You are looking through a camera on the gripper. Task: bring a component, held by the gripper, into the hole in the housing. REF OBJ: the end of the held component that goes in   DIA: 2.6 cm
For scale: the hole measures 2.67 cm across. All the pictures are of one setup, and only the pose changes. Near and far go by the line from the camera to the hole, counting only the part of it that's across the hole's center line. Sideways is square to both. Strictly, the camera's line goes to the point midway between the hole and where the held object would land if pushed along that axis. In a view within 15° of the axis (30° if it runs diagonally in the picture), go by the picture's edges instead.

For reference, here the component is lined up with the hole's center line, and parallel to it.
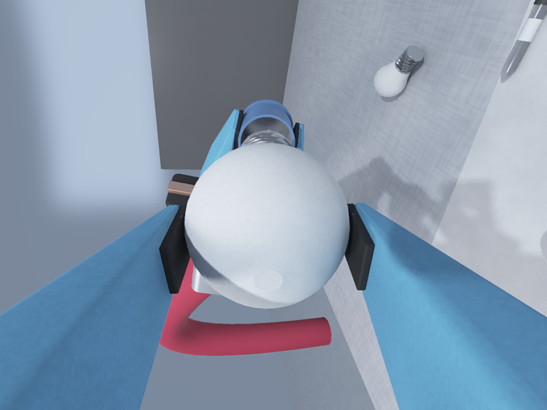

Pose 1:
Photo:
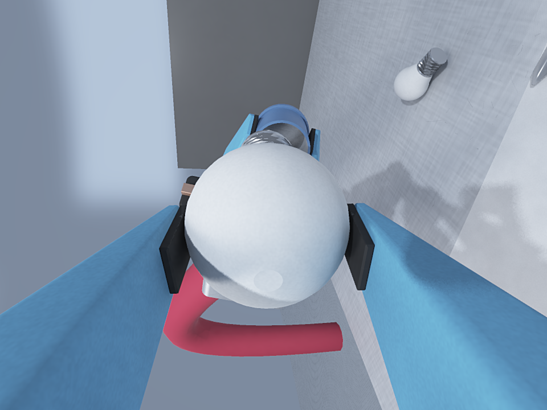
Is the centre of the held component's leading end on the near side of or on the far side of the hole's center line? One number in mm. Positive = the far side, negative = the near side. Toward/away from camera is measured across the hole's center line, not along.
-1.0
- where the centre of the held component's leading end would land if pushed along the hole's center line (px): (268, 146)

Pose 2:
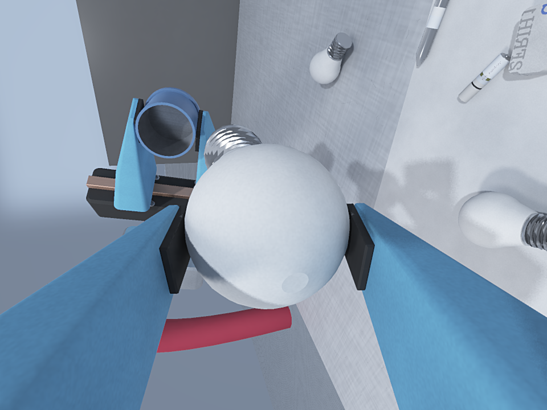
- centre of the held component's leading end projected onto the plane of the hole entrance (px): (230, 130)

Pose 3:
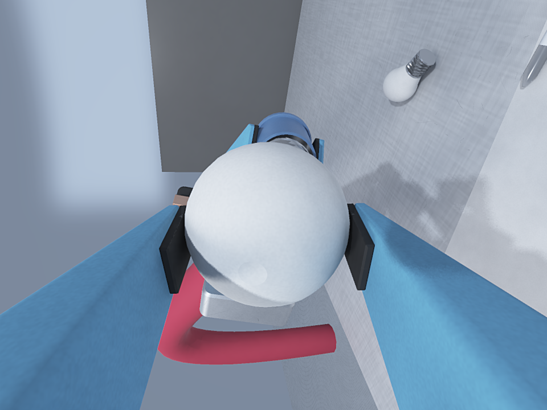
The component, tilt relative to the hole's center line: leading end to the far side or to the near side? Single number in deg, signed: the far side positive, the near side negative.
5
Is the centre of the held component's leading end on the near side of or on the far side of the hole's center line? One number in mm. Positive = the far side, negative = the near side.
0.2
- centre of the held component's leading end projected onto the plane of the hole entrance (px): (284, 163)

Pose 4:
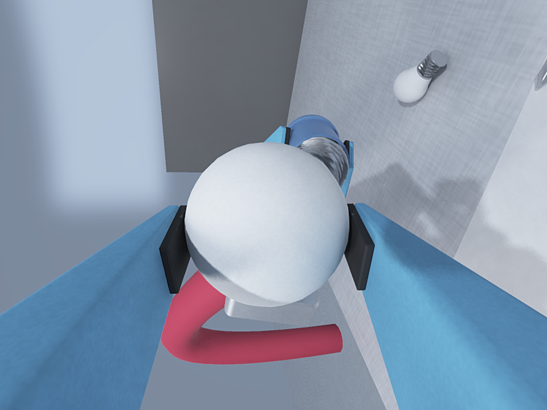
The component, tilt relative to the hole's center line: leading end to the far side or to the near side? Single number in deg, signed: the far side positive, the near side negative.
14
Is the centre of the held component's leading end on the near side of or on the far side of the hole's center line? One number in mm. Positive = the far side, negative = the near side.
-2.5
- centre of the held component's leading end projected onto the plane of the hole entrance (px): (318, 159)

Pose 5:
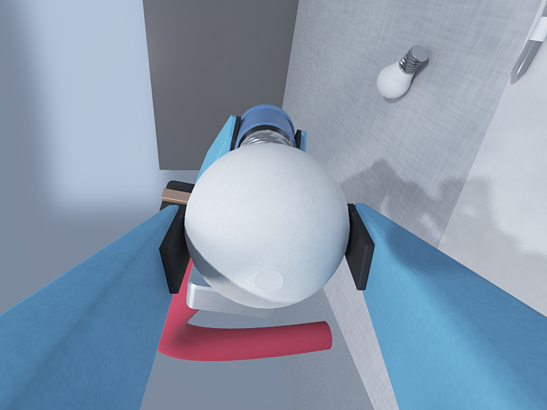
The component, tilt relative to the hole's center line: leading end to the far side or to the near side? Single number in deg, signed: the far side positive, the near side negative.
0
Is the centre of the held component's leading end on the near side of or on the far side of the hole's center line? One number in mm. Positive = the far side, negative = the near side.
0.0
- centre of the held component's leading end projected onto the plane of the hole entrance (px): (265, 153)

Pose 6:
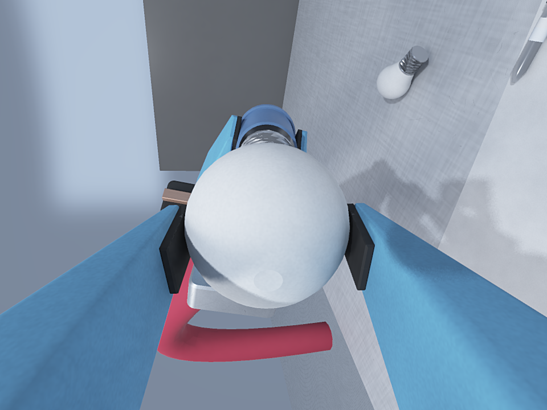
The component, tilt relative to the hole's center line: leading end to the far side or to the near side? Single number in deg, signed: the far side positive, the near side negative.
0
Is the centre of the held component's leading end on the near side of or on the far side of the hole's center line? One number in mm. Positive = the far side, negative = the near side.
0.0
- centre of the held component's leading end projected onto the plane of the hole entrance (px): (266, 152)

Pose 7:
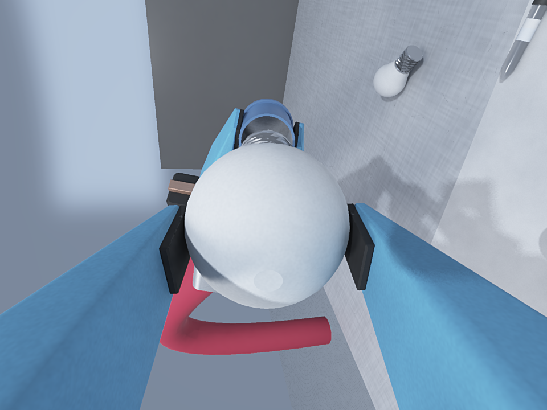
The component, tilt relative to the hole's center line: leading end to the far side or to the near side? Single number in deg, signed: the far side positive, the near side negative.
0
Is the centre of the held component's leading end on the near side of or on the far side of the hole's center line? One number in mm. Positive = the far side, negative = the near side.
-0.2
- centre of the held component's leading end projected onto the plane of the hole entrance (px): (266, 142)
